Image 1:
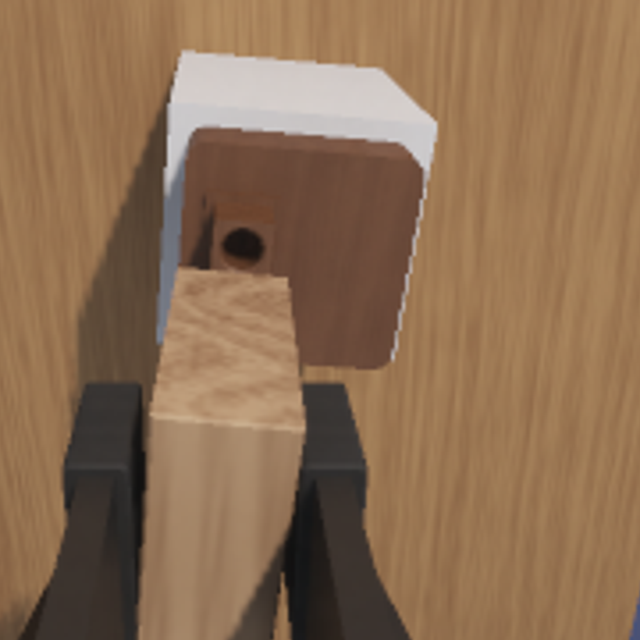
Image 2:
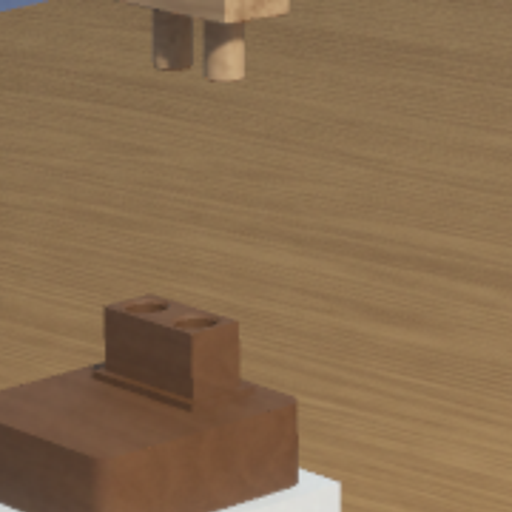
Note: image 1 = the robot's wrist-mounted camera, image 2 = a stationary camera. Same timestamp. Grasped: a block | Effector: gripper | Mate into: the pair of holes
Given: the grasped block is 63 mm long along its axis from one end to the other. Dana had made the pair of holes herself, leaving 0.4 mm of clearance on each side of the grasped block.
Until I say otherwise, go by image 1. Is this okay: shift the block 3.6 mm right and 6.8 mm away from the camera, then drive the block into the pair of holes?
Yes. It's already straight, so go ahead.
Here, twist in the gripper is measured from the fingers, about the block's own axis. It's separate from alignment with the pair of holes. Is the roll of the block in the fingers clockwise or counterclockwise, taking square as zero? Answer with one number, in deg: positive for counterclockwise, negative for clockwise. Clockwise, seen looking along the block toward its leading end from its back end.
-5
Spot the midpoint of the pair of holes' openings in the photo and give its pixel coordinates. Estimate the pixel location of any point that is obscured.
[238, 286]
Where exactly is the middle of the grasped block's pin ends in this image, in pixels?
[222, 350]
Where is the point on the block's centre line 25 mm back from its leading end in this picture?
[219, 416]
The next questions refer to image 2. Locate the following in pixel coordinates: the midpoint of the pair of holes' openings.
[170, 313]
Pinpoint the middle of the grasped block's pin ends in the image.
[198, 73]
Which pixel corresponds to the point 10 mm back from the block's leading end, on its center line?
[198, 24]
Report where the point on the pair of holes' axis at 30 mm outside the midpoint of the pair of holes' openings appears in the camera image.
[165, 173]
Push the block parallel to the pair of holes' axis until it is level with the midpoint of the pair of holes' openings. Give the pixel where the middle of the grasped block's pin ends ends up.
[205, 315]
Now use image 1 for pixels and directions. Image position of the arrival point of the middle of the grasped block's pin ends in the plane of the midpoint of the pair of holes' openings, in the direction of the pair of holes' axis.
[221, 257]
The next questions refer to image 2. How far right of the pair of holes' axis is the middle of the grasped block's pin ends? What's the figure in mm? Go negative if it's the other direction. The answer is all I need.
7.4
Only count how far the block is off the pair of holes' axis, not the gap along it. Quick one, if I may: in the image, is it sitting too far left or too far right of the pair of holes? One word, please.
right
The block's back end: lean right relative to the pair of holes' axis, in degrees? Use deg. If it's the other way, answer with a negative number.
1
